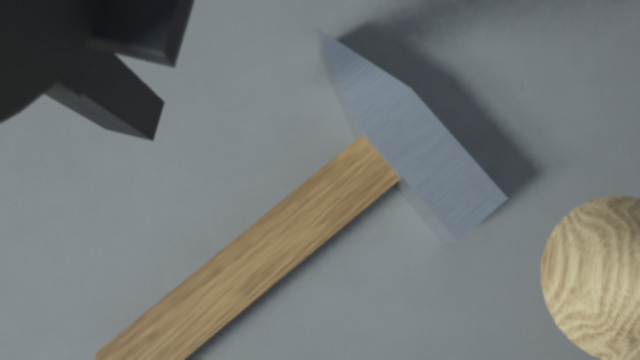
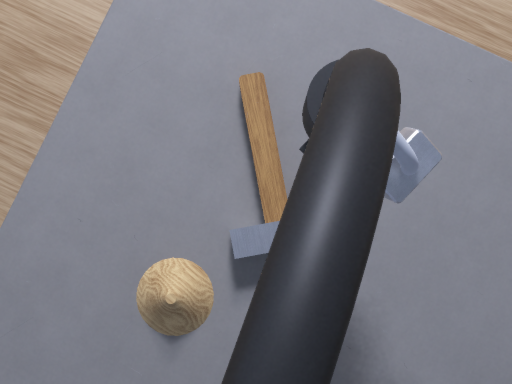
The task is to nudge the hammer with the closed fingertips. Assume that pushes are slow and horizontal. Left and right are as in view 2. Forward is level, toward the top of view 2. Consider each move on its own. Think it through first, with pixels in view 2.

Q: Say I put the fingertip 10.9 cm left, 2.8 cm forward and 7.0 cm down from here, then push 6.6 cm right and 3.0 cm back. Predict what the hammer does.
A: Center of mass: [275, 229]
Path: [220, 120] to [282, 148]
Looking along the push, its line passes 8.1 cm left of the center of mass.
Pushing on the left turns it clockwise.
Answer: It slides, and turns clockwise by about 25° (seen from above).

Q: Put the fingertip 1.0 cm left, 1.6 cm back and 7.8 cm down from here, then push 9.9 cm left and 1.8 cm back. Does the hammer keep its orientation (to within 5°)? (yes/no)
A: Center of mass: [275, 229]
Path: [313, 162] to [220, 179]
Looking along the push, its line passes 6.3 cm right of the center of mass.
Pushing on the right turns it counterclockwise.
Answer: no
